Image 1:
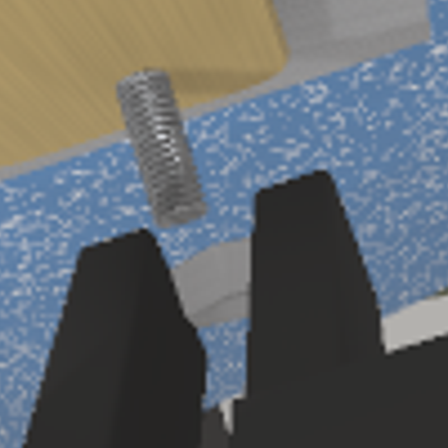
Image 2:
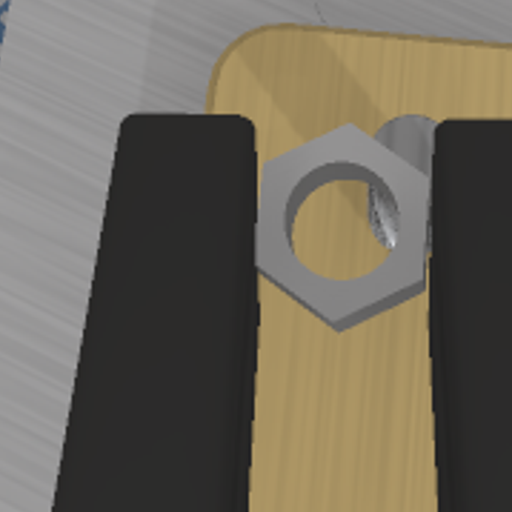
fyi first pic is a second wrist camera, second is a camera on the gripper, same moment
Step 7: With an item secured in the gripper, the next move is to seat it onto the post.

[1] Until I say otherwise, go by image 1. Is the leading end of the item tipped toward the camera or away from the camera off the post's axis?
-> away
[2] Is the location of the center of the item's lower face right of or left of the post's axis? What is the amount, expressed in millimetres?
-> right, 3.6 mm
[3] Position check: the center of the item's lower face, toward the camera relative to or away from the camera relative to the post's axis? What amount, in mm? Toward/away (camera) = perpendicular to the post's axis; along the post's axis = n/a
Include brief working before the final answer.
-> Image 1: leading end at (222, 258), post at (181, 217)
Image 2: leading end at (347, 235), post at (413, 158)
Let g be the gap along the axis, d the offset away from image 1's camera, and s the offset to the right in image 1
s ≈ 3.6 mm
In image 1 it looks 6.4 mm out along the axis: 0.97 g + 0.26 d = 6.4
In image 2 it looks -6.3 mm out along the axis: 0.25 g + 0.96 d + 0.13 s = -6.3
Solving: g = 9.1 mm, d = -9.4 mm
Answer: toward, 9.4 mm
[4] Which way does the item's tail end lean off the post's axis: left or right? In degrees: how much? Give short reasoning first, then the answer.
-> Leading end at (222, 258)
10 mm back along its center line: (246, 329)
If it were straight, that would be at (244, 331)
The difference has a component of 3.0 px right
At about 7.85 px/mm, that's 3.0 / 7.85 = 0.4 mm
Its tail end leans asin(0.4 / 10) = 2° that way, so its leading end points left
Answer: right, 2°
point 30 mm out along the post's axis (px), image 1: (244, 427)
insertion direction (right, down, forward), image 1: [-0.29, -0.94, 0.17]
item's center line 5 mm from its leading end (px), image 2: (343, 224)
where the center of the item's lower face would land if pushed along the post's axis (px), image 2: (349, 260)
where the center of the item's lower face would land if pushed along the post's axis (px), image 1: (202, 192)
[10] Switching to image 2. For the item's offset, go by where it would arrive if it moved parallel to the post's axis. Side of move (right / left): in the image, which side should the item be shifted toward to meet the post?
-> Right
